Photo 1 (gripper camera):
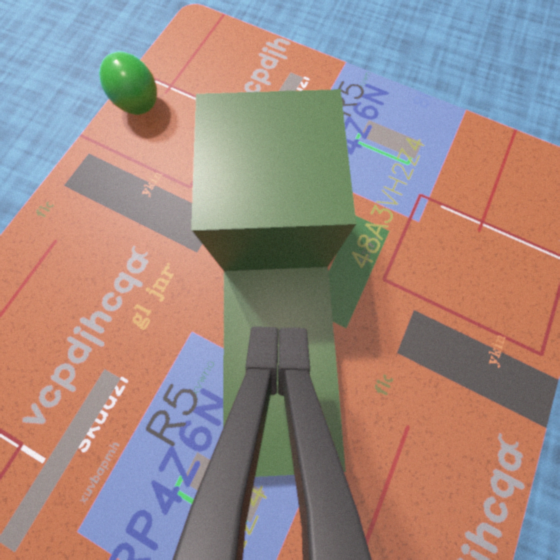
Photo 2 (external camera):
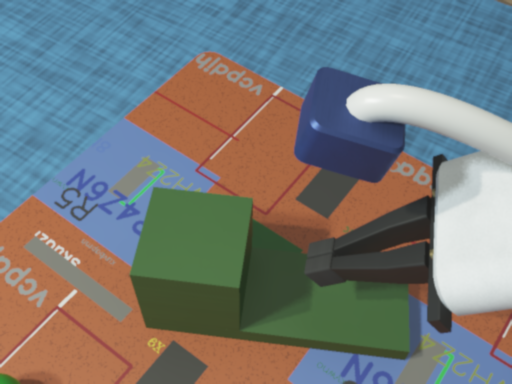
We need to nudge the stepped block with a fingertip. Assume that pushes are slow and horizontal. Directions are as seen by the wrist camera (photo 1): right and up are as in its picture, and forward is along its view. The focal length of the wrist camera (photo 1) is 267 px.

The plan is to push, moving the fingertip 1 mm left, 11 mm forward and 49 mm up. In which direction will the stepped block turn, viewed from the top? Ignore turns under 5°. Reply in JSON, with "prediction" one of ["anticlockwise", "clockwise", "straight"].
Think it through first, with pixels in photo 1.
The push goes from [278, 341] to [277, 216].
In photo 1, it goes mostly up.
The center of mass is at [274, 244]. Projected to the push's height, it's at [274, 224].
The push's line passes through the center of mass.
Pushing up, through the center of mass, slides it with almost no turn.
Answer: {"prediction": "straight"}

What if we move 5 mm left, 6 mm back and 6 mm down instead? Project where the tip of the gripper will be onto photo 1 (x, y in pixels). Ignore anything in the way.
[262, 363]

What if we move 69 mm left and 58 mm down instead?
[91, 499]

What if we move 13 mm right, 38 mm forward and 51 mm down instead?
[303, 424]
